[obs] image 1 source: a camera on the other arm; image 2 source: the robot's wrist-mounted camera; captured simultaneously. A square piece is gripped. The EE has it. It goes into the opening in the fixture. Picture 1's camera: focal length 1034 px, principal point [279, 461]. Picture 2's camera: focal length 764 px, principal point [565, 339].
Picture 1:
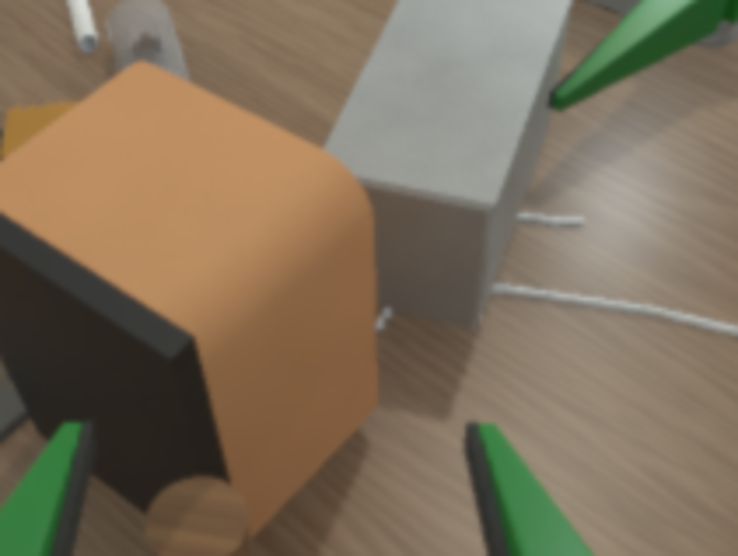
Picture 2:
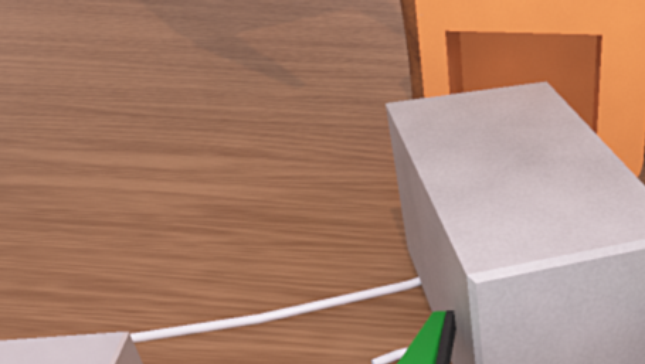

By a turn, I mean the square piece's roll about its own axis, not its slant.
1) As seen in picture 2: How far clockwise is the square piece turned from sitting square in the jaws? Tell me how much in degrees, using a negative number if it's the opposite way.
0
